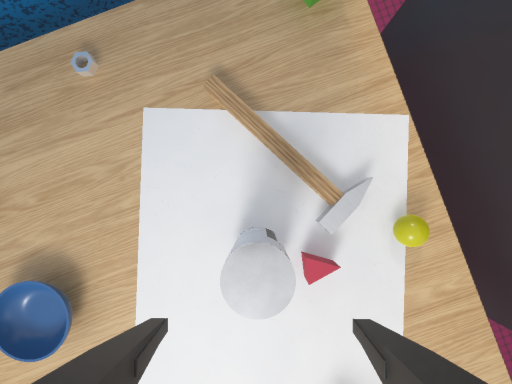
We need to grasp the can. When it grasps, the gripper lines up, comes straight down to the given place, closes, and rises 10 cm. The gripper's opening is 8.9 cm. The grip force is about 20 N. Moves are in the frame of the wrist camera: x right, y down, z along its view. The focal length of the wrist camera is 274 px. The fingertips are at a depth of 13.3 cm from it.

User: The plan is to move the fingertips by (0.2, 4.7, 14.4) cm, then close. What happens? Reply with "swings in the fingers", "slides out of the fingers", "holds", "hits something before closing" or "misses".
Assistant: slides out of the fingers

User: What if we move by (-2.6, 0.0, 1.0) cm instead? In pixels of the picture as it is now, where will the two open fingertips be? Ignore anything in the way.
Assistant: (124, 315) and (295, 316)

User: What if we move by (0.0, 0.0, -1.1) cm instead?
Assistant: (160, 336) and (360, 337)

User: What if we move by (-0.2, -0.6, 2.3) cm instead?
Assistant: (177, 294) and (334, 294)

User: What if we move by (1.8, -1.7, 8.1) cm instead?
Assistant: (223, 252) and (338, 252)
